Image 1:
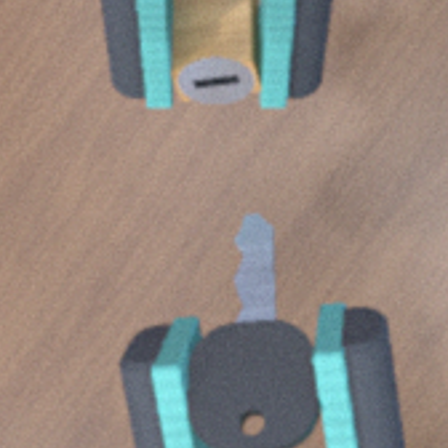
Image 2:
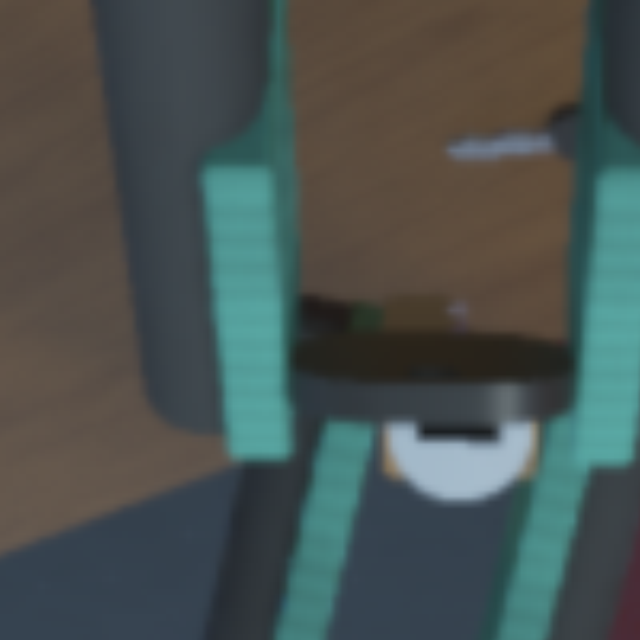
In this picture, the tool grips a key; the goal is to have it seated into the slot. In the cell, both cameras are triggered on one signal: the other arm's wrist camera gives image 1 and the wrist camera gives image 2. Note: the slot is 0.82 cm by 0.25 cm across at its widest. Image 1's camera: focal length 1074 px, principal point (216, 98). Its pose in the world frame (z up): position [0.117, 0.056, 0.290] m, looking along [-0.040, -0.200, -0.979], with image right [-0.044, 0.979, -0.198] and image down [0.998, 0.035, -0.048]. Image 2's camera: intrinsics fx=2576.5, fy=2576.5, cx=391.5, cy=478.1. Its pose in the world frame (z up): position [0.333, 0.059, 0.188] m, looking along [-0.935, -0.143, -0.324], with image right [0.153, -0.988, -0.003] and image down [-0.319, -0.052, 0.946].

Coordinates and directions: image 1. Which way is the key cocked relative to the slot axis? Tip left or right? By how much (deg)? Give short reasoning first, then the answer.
Tip at (252, 217)
30 mm back along its center line: (253, 380)
If it were straight, that would be at (255, 379)
The difference has a component of 2.1 px left
At about 6.22 px/mm, that's 2.1 / 6.22 = 0.3 mm
Its tail end leans asin(0.3 / 30) = 1° that way, so its tip points right
So: right, 1°

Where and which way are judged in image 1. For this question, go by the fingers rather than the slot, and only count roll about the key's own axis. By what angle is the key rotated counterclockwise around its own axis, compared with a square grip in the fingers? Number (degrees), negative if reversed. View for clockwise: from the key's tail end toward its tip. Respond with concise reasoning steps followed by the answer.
Across its tip, its midline runs from (246, 217) to (258, 216)
Square in the fingers, that would run from (246, 217) to (258, 216)
So it's rolled about 0°
So: 0

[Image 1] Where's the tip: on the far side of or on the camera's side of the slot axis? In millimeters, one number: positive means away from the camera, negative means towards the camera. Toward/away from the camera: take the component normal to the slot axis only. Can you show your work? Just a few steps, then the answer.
Image 1: tip at (252, 217), slot at (216, 81)
Image 2: tip at (428, 304), slot at (460, 430)
Let g be the gap along the axis, d the offset away from image 1's camera, and s the offset to the right in image 1
s ≈ 6.2 mm
In image 1 it looks 24.0 mm out along the axis: 0.8 g + 0.6 d - 0.01 s = 24.0
In image 2 it looks -10.9 mm out along the axis: 0.22 g - 0.94 d - 0.24 s = -10.9
Solving: g = 19.2 mm, d = 14.5 mm
So: 14.5

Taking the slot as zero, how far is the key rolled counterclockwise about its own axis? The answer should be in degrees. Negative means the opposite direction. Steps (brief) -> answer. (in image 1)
Across its tip, its midline runs from (246, 217) to (258, 216)
Matched to the slot, that would run from (246, 217) to (258, 216)
So it's rolled about 0°
So: 0

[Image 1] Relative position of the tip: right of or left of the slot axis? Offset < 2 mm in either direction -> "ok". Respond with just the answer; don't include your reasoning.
right

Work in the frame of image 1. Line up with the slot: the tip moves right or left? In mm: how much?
left, 6.2 mm

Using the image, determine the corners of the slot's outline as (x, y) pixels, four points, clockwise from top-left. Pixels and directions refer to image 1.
(192, 80), (237, 74), (240, 82), (195, 88)

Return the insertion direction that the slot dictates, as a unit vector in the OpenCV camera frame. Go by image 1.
[0.00, -0.81, 0.59]

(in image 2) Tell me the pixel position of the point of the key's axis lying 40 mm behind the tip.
(432, 400)

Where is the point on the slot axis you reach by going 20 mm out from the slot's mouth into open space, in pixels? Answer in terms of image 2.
(462, 480)

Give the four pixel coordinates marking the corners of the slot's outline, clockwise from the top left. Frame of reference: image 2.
(417, 416), (504, 417), (503, 443), (417, 442)

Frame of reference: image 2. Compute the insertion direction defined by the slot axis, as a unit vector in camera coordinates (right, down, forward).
[0.02, -0.24, 0.97]

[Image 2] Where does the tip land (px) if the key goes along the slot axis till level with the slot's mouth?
(429, 268)

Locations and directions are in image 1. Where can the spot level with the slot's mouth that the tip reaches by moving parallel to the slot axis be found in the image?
(250, 127)
